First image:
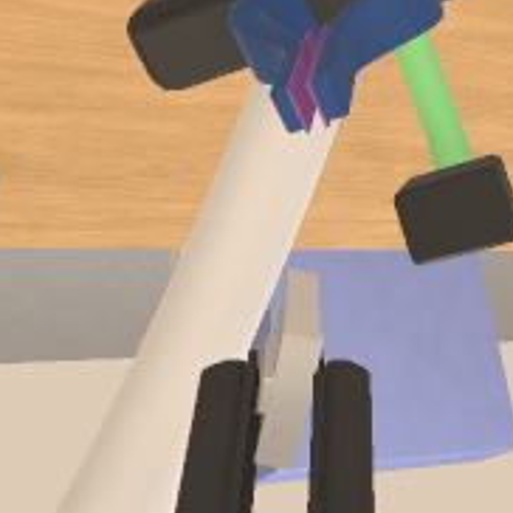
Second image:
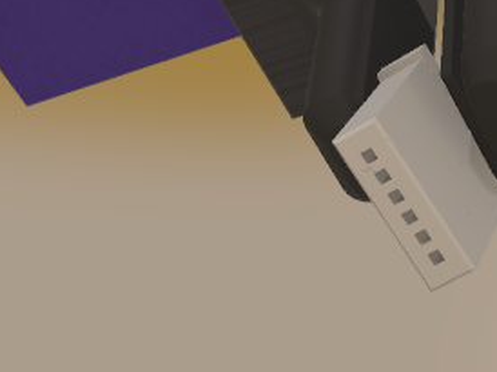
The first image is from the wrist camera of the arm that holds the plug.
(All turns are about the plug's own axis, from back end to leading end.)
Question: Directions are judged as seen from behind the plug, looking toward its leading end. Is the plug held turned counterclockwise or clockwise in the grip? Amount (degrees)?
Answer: 13° clockwise
